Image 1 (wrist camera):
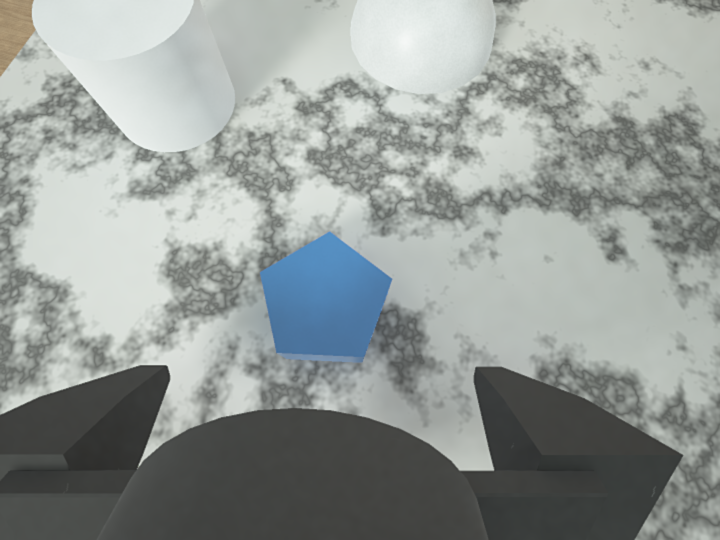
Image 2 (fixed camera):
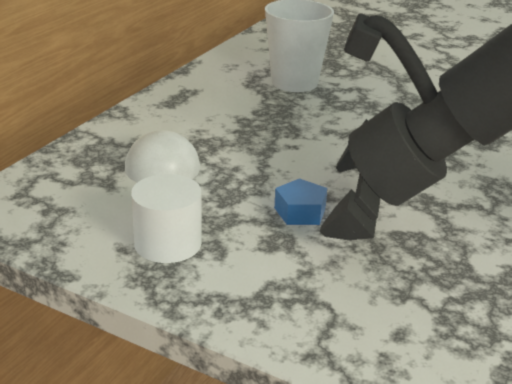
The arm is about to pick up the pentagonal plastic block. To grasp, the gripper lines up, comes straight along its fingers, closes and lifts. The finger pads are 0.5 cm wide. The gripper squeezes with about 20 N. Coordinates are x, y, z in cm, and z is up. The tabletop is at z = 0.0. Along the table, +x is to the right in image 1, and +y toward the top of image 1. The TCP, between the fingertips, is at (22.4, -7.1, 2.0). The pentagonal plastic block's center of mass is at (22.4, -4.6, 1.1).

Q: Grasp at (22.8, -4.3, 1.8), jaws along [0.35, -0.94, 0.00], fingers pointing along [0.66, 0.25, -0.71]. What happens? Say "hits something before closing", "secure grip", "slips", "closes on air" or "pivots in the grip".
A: secure grip
